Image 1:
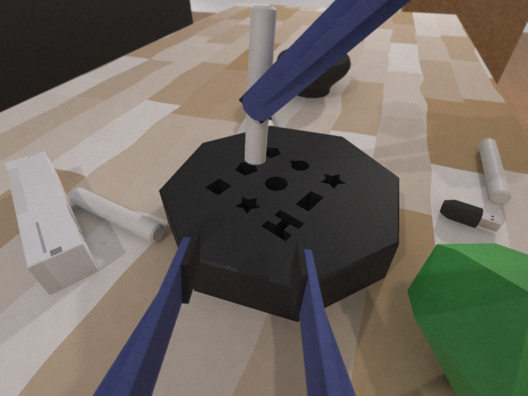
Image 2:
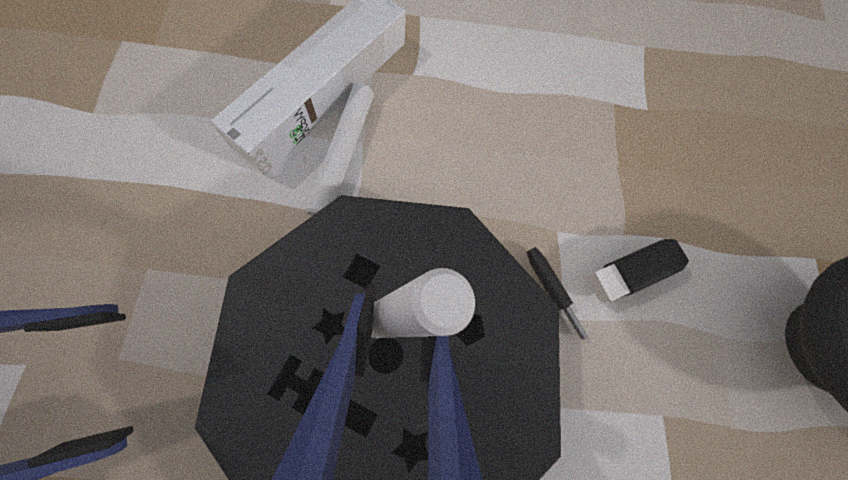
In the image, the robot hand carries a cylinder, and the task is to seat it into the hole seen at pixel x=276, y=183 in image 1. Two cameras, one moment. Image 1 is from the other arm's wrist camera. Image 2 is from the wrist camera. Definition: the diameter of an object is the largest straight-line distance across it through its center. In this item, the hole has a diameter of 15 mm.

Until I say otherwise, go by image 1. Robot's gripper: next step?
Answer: Tilt the cylinder's rear end 4 deg left and 11 deg toward the camera, pivoting on its tip. Move the cylinder 13.4 mm right. Then guide it straight in.

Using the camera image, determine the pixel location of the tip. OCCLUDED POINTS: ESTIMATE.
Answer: (254, 162)

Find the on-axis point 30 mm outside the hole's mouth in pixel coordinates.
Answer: (277, 143)

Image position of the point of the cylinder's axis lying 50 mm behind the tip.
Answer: (259, 75)

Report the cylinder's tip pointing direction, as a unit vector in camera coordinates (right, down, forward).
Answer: [-0.07, 0.87, 0.49]

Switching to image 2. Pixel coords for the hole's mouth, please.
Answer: (385, 355)

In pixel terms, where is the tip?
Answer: (376, 320)

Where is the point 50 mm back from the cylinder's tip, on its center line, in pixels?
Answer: (406, 311)

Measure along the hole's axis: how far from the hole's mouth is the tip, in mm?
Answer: 17.3 mm

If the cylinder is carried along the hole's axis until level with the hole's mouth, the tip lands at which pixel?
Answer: (377, 323)

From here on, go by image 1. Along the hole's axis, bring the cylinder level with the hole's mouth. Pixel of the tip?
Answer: (255, 184)
